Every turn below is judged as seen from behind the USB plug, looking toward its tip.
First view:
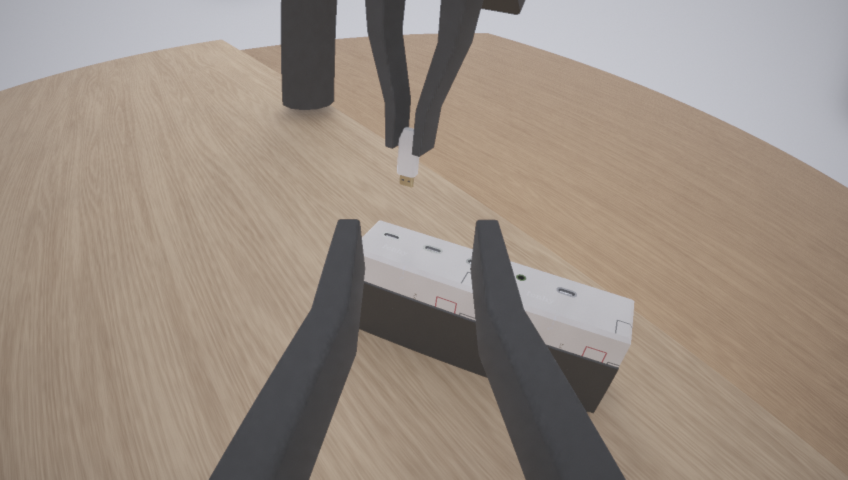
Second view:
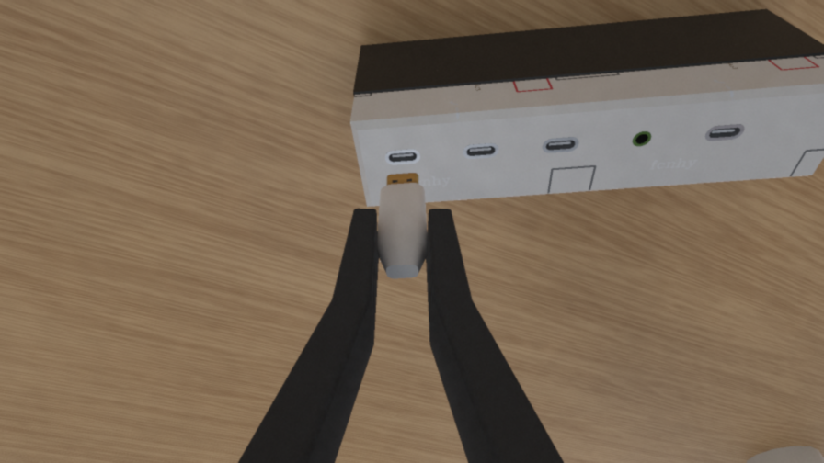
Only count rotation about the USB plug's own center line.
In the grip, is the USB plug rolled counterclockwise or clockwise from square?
Counterclockwise
